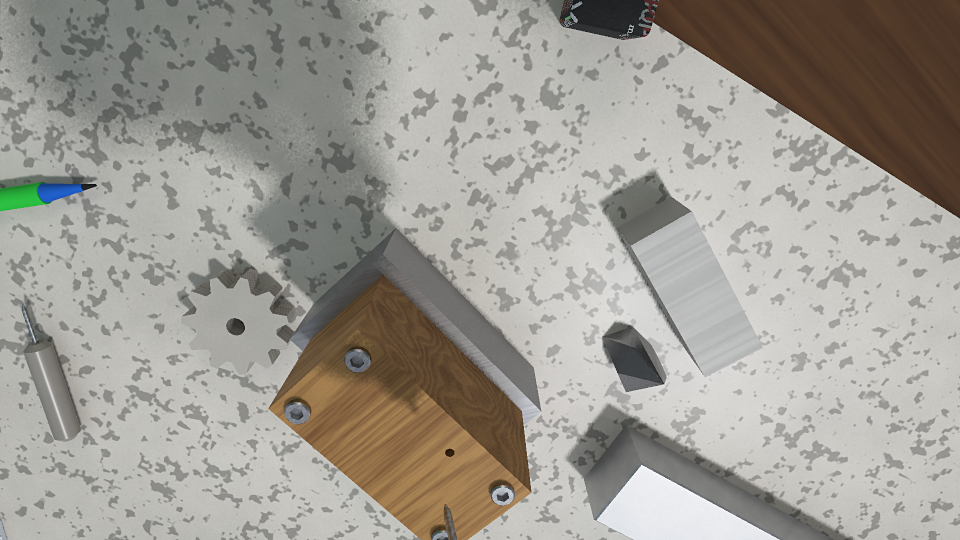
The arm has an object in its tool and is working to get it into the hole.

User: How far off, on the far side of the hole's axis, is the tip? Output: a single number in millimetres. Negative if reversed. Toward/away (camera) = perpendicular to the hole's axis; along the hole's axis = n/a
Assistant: -2.1
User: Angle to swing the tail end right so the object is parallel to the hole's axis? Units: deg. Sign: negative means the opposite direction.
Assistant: -12
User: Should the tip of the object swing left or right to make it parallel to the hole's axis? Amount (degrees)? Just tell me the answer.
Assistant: right, 12°
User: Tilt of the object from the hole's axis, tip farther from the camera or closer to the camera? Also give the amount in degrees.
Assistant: farther, 1°
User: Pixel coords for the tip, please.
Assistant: [445, 504]
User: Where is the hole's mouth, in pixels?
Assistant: [449, 452]
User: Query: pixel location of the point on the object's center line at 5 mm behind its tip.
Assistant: [448, 519]
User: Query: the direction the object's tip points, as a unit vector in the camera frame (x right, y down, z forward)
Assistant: [-0.20, -0.31, 0.93]
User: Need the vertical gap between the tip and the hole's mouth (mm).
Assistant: 22.1 mm
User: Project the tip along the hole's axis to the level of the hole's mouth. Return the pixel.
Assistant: [449, 446]
